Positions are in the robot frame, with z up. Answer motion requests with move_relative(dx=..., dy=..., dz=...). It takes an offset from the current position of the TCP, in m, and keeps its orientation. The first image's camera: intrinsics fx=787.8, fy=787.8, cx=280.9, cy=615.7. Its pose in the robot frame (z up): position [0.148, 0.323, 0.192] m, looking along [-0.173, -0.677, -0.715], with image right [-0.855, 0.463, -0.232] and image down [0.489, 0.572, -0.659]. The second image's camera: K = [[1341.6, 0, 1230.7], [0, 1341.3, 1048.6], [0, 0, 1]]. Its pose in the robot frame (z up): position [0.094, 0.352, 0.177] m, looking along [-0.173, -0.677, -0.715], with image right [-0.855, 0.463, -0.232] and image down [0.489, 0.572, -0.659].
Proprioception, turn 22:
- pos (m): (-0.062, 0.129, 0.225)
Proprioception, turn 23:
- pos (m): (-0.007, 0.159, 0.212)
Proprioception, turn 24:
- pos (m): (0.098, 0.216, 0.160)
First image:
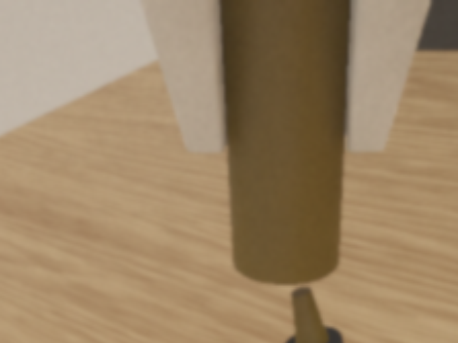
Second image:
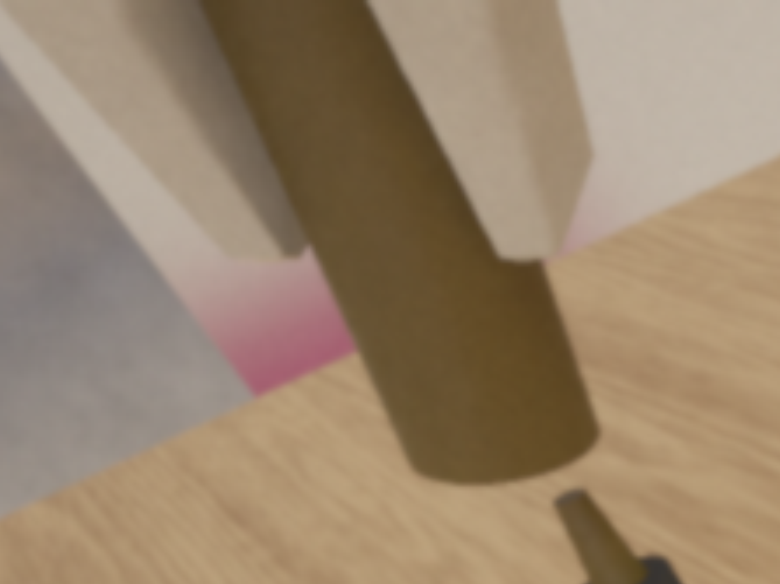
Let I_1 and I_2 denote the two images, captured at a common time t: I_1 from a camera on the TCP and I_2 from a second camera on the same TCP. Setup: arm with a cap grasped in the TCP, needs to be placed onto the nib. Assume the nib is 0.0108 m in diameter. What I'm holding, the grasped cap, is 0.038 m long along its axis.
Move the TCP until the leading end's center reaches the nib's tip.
move_relative(dx=-0.002, dy=-0.002, dz=-0.006)

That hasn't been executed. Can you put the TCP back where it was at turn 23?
move_relative(dx=-0.105, dy=-0.057, dz=0.052)
